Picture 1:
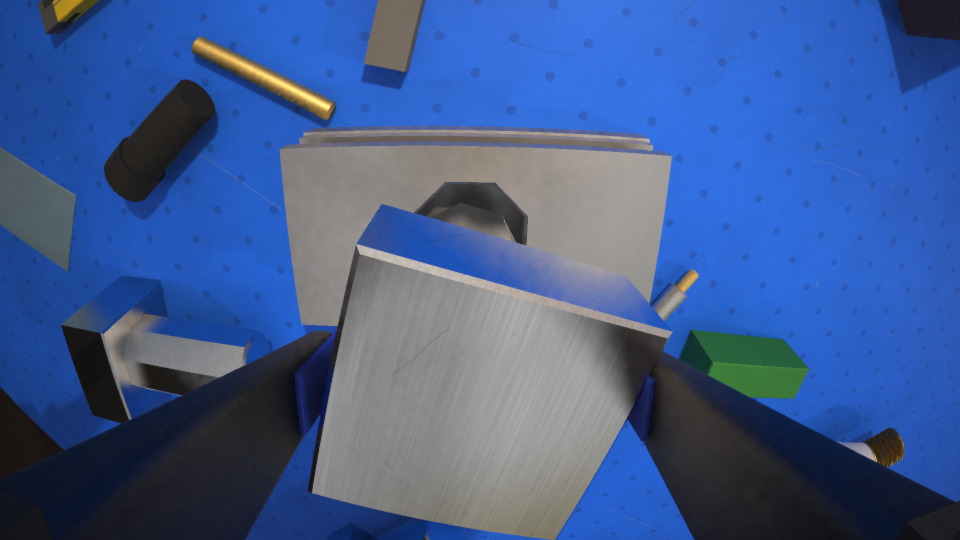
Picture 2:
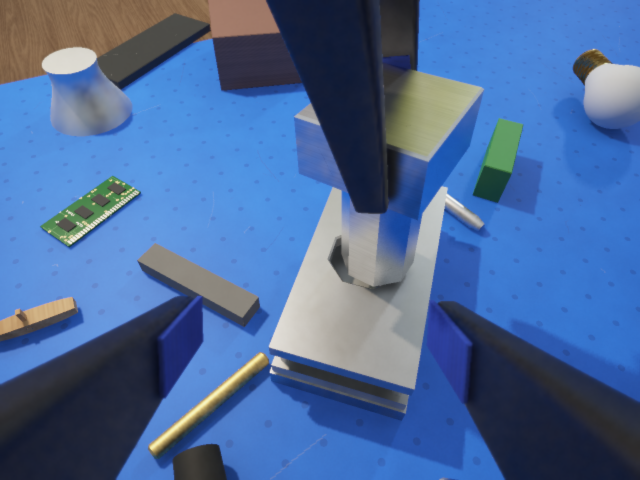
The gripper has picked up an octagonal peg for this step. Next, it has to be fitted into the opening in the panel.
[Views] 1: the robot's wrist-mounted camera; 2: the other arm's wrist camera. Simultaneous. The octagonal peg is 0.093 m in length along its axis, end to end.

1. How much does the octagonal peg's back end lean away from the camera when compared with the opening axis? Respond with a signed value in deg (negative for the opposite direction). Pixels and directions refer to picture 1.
-4

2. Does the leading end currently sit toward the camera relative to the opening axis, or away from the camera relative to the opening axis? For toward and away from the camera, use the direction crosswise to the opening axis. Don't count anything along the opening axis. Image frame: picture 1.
away

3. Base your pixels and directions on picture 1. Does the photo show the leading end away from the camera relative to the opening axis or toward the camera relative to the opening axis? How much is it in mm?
6 mm away
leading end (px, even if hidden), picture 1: (465, 256)
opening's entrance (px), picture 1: (469, 237)
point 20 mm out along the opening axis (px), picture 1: (468, 261)
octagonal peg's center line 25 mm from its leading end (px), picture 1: (466, 283)
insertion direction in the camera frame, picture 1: [0.00, -0.41, 0.91]
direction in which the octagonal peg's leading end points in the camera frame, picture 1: [-0.04, -0.35, 0.94]
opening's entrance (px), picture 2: (366, 256)
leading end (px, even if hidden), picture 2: (376, 259)
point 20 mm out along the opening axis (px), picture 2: (370, 232)
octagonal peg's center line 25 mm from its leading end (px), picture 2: (380, 226)
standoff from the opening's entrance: 2 mm
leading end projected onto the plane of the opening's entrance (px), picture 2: (376, 261)
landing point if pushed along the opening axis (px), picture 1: (465, 254)
